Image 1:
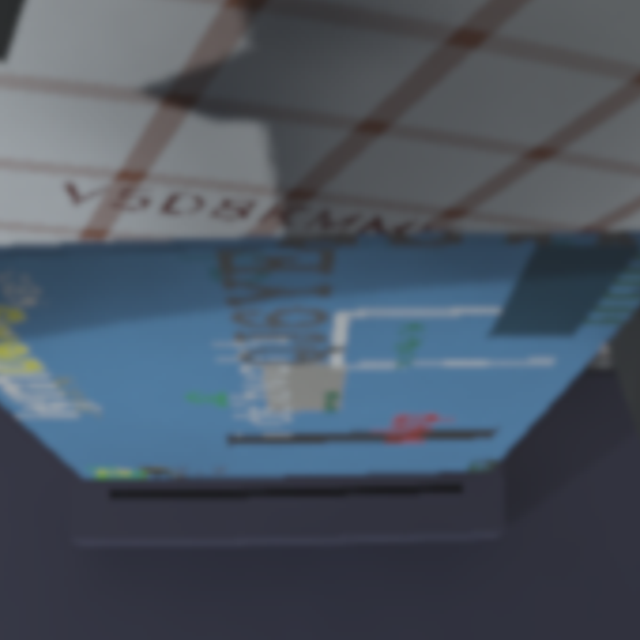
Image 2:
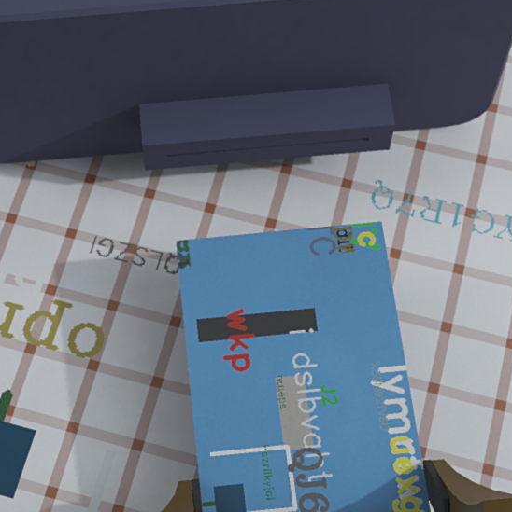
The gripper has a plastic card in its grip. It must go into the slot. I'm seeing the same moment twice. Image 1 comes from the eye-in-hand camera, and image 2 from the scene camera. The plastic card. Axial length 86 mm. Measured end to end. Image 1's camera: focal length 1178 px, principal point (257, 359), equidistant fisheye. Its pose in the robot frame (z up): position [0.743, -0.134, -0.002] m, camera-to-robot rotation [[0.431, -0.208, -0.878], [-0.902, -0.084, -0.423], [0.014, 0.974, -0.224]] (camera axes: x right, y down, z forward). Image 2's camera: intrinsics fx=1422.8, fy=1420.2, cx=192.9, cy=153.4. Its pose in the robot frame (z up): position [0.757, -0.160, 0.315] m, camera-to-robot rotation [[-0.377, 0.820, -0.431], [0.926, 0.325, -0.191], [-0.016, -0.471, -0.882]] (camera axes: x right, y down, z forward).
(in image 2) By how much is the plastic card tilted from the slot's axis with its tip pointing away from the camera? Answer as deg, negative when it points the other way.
-2
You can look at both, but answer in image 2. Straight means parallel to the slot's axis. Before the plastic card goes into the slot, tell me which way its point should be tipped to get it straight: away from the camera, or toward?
Away
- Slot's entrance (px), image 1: (286, 492)
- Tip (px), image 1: (286, 472)
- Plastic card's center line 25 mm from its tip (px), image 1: (283, 435)
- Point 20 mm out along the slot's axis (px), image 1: (286, 475)
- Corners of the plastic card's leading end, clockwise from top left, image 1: (94, 471), (478, 463), (478, 470), (94, 478)
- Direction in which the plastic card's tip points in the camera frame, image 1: [0.04, 0.26, 0.97]
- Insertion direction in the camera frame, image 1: [0.03, 0.22, 0.97]
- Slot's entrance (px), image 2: (268, 147)
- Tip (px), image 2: (278, 231)
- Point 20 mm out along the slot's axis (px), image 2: (276, 214)
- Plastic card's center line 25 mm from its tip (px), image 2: (290, 321)
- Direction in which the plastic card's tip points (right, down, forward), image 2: [-0.10, -0.89, 0.44]
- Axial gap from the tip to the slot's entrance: 25.0 mm
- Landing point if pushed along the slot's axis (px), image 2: (268, 147)
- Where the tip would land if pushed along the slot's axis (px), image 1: (286, 493)
